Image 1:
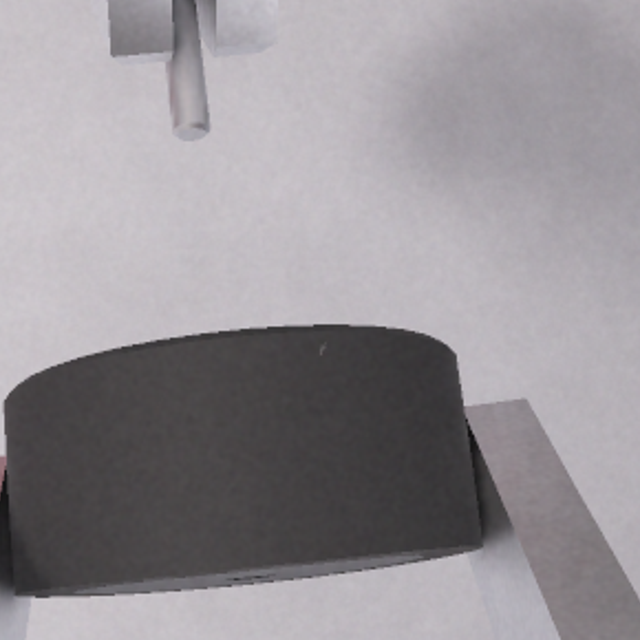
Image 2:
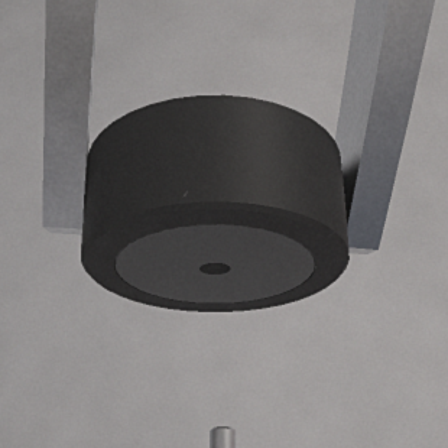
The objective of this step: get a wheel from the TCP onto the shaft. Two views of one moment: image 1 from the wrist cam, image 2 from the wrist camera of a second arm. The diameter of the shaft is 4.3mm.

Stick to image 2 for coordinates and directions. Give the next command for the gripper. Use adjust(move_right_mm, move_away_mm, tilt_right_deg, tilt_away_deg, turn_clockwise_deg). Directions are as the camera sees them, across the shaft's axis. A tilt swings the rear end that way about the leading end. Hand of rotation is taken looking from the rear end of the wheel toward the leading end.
adjust(1.3, -0.6, 0, 0, 0)
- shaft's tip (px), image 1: (192, 134)
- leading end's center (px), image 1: (230, 384)
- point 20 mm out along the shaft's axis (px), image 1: (210, 310)
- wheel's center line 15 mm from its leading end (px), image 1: (244, 529)
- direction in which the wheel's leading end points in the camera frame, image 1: [-0.08, -0.93, 0.35]
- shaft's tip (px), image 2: (222, 428)
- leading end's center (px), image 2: (215, 268)
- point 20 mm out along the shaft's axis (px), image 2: (223, 310)
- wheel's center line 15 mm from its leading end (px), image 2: (214, 192)
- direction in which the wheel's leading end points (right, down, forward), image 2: [-0.03, 0.95, -0.31]
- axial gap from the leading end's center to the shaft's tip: 28 mm
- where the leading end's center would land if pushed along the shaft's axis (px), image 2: (214, 428)
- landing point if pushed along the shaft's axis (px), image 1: (203, 136)
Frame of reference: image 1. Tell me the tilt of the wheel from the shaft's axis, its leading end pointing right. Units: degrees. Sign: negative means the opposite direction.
0.0
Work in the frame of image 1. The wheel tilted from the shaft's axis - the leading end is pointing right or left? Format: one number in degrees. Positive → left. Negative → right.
0.0
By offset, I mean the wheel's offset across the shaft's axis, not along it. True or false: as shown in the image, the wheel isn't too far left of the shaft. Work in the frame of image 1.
True
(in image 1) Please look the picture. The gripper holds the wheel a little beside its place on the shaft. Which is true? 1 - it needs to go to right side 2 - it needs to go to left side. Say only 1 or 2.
2
